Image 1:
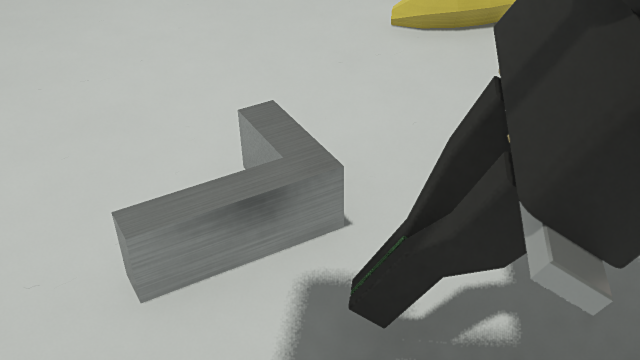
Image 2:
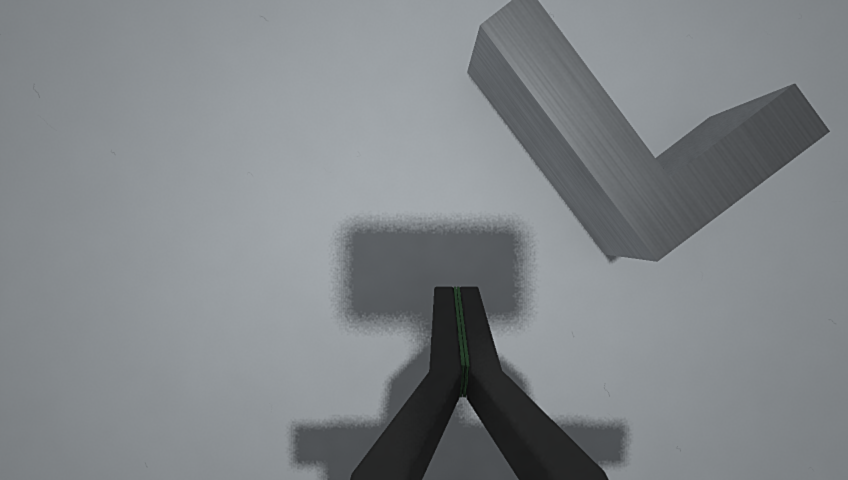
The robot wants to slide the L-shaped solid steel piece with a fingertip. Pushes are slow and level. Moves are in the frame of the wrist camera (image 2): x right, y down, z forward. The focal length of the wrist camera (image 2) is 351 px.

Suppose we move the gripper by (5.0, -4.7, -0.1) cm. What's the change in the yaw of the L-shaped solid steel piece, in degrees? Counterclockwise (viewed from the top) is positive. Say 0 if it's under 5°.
0
